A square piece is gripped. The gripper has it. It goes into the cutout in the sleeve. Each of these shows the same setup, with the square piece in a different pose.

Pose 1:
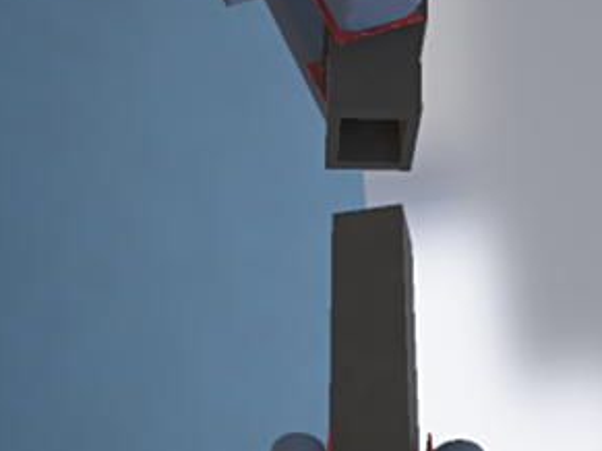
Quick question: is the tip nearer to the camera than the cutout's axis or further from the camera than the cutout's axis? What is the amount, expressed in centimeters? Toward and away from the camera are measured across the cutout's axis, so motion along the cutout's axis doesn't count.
0.5 cm nearer

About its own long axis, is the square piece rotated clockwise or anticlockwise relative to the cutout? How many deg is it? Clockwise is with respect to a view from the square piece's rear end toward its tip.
15° anticlockwise

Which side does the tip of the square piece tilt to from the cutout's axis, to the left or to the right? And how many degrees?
1° left

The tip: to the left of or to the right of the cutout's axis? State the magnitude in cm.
0.0 cm

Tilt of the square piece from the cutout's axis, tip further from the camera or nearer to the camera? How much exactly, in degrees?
3° further

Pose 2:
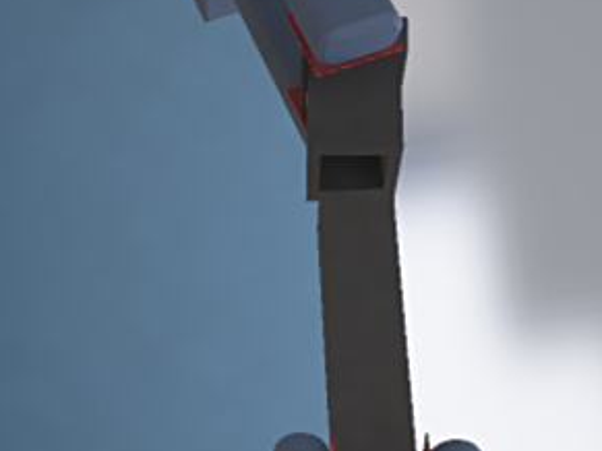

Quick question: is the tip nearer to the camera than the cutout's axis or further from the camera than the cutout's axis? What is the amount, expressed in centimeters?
1.3 cm nearer

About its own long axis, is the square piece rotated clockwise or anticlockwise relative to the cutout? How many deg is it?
0°

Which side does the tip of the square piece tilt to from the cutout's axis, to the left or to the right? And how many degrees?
3° left

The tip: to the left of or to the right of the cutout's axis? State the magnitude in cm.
0.0 cm

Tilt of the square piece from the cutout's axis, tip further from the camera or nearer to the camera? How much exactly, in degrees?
4° nearer

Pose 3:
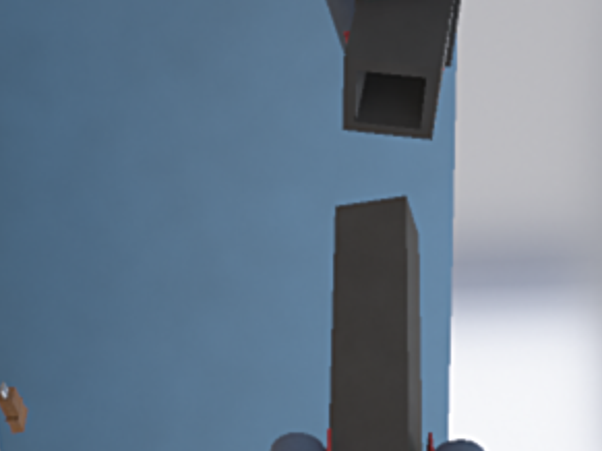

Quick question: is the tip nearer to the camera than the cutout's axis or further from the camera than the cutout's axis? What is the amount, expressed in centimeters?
0.3 cm further

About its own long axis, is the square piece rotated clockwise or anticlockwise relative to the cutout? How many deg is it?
14° anticlockwise

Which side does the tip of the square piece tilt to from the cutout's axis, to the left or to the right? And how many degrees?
9° left

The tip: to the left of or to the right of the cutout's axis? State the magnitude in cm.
0.2 cm right

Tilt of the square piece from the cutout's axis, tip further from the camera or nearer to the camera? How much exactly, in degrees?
4° nearer

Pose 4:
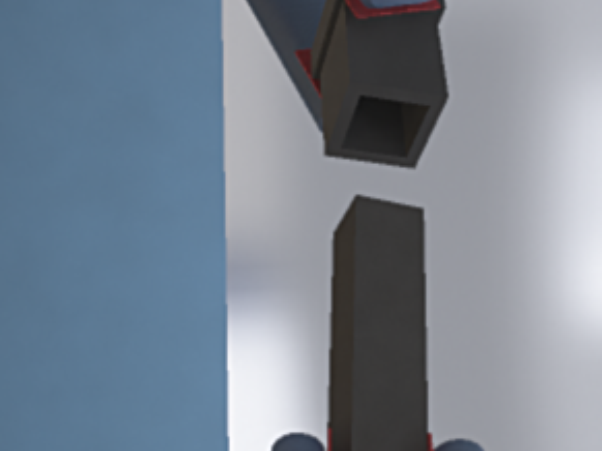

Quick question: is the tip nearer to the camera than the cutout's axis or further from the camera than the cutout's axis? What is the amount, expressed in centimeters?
0.7 cm further

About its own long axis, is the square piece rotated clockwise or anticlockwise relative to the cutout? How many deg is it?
4° clockwise

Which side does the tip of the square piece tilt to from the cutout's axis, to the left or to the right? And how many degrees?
4° right

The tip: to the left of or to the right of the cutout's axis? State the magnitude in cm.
0.3 cm left

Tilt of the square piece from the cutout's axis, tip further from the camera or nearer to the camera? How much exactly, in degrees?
6° nearer

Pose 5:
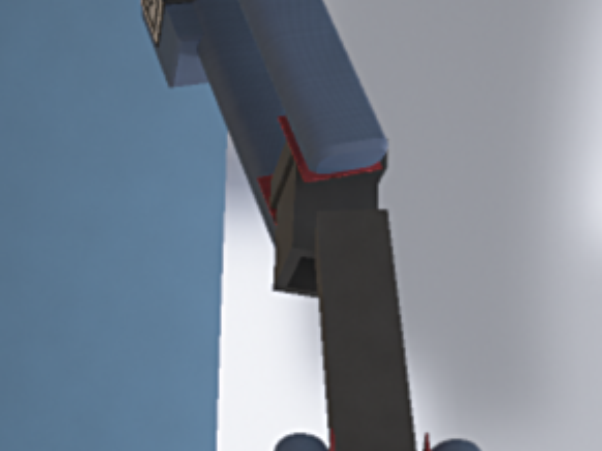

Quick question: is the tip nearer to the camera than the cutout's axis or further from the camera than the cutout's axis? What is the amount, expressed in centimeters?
2.4 cm nearer

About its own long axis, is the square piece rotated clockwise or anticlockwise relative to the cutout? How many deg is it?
14° anticlockwise

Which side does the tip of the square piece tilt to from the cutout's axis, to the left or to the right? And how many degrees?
5° left

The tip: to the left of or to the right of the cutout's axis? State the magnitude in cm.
0.5 cm right

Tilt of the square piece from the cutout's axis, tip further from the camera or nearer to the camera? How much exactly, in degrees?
4° further

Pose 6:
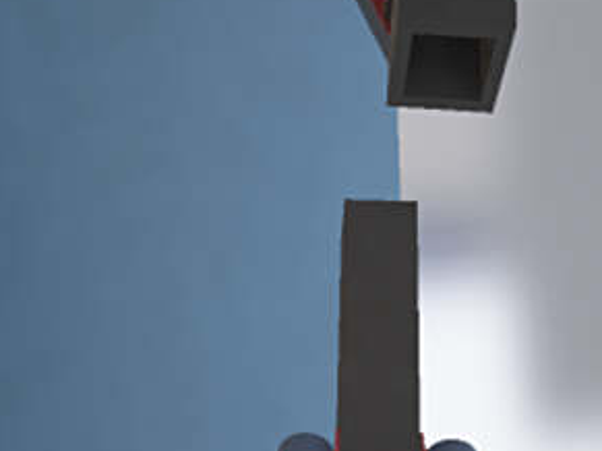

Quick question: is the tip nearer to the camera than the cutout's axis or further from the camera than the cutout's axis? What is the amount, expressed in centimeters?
2.6 cm further

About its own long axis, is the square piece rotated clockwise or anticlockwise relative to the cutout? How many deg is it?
0°

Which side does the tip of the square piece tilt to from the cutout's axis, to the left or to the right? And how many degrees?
3° left

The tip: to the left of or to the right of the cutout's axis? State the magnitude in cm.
1.2 cm left

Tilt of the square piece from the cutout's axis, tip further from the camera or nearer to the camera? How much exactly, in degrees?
4° nearer

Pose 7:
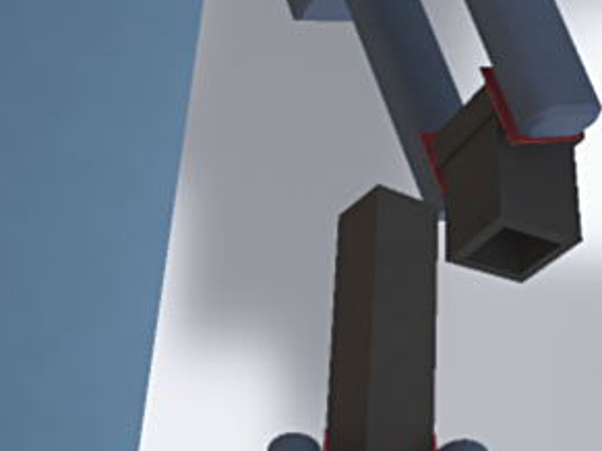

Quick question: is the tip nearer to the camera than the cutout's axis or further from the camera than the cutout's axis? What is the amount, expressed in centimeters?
1.8 cm nearer

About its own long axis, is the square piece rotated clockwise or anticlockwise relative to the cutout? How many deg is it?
5° clockwise

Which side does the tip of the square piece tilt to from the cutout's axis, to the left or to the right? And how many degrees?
2° right

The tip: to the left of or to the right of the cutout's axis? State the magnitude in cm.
2.4 cm left

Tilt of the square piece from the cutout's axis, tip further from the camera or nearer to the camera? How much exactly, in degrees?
3° nearer
